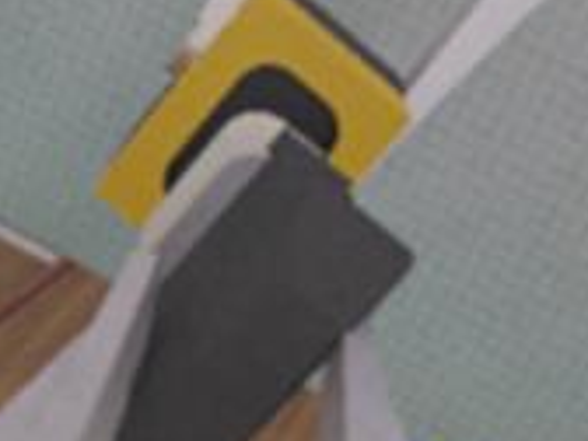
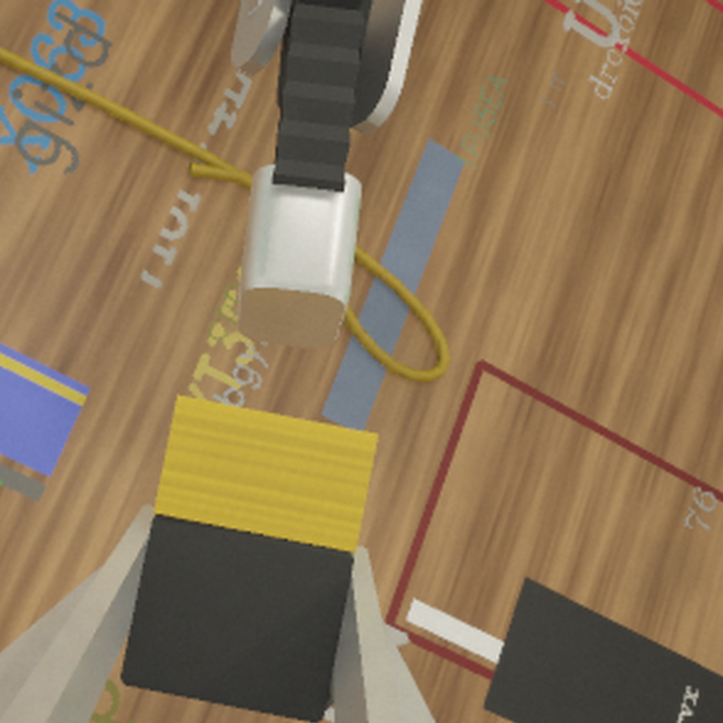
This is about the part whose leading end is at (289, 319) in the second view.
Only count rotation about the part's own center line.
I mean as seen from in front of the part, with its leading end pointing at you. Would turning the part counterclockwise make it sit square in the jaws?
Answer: No
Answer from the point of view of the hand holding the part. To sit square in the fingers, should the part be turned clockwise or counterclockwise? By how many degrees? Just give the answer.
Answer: Counterclockwise, 29.2°
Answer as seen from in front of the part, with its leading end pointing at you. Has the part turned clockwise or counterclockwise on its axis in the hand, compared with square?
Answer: Counterclockwise
